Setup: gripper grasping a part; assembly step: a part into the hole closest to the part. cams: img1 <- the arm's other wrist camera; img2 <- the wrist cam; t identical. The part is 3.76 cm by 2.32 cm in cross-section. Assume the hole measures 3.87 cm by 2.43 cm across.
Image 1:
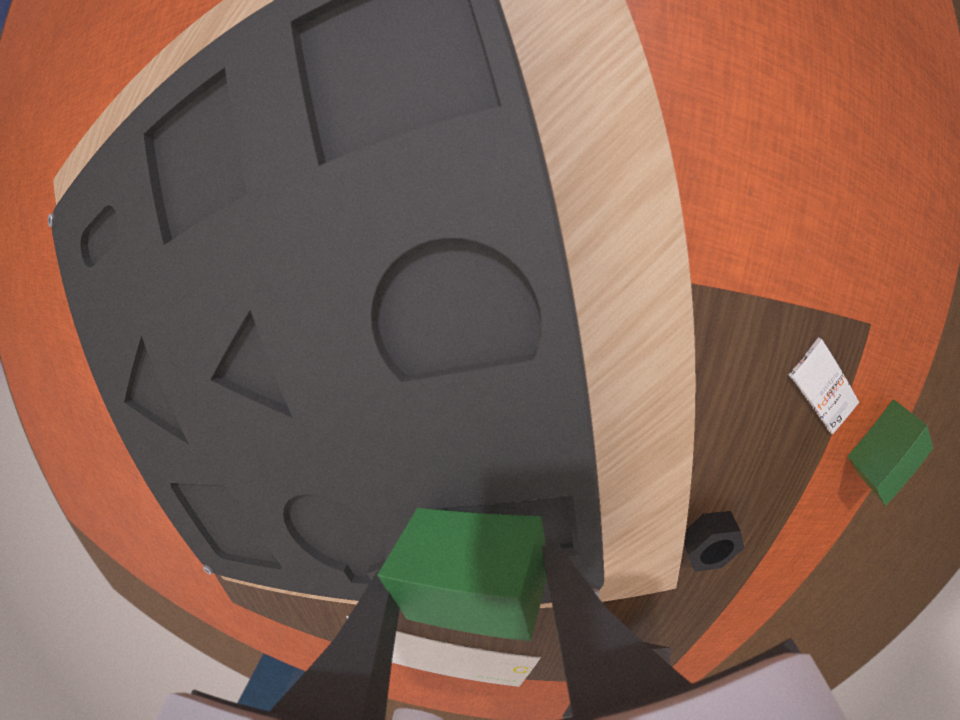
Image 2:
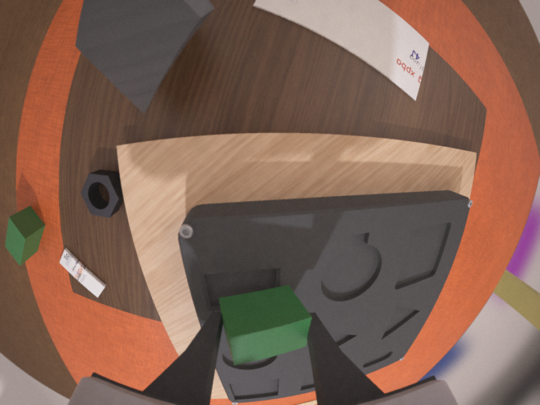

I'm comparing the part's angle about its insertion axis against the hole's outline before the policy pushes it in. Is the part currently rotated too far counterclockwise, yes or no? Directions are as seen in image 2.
No.
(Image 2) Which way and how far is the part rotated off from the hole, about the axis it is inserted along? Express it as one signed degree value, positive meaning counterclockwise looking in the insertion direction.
-1.7°
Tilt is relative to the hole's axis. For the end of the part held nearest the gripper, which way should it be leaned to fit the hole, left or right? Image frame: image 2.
left
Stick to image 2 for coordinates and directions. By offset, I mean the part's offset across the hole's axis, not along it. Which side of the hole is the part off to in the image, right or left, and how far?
Right, 6.1 mm
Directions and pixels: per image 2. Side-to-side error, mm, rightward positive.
6.1 mm
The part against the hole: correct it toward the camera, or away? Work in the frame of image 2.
toward the camera
